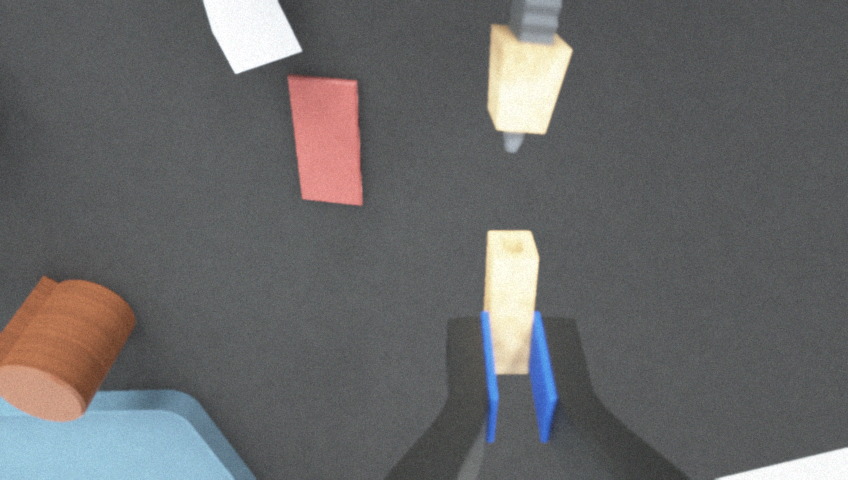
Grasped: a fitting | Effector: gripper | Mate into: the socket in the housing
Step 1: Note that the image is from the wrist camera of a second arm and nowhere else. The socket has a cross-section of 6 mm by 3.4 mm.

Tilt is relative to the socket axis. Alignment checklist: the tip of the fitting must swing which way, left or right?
right
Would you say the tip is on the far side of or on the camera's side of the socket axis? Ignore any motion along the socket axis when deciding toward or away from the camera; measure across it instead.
far side
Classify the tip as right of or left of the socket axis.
left
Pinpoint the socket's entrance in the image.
(512, 244)
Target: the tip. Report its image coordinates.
(510, 148)
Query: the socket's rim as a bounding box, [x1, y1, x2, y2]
[501, 236, 523, 252]
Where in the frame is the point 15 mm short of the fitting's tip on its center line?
(526, 56)
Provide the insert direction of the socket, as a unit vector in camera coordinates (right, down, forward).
[0.00, 0.89, 0.46]
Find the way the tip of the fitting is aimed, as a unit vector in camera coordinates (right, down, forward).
[-0.10, 0.88, 0.46]
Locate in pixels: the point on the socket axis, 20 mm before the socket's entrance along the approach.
(520, 133)
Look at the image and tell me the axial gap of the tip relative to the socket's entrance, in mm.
17
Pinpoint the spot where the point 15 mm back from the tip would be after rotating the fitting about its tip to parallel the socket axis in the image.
(516, 55)
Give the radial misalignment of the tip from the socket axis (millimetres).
2
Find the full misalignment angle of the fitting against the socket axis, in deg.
6
